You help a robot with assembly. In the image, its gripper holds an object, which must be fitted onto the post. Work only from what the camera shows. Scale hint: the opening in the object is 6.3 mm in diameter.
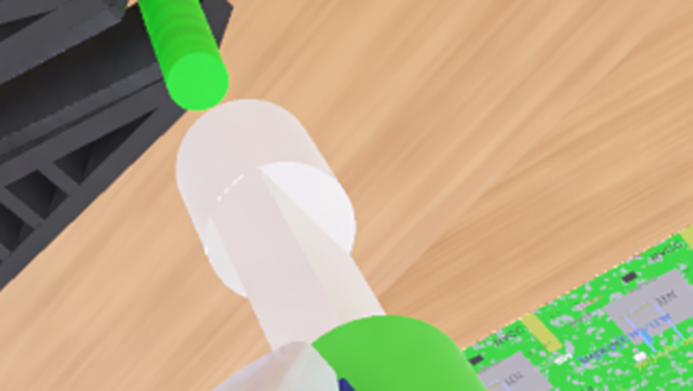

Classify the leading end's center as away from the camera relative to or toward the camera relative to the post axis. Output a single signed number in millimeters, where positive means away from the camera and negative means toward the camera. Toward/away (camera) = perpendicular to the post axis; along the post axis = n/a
0

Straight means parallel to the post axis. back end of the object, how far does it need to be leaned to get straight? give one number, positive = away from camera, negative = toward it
+4.7°

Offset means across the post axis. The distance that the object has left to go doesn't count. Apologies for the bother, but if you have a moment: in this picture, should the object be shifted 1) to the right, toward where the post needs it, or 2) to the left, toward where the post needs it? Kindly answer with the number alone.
2

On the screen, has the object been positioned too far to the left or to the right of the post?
It has been positioned too far to the right.
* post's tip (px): (198, 82)
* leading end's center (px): (245, 165)
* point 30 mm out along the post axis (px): (259, 242)
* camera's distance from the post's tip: 15.7 cm
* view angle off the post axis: 26.2°
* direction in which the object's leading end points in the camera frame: [-0.30, -0.55, 0.78]
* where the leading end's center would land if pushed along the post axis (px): (208, 74)
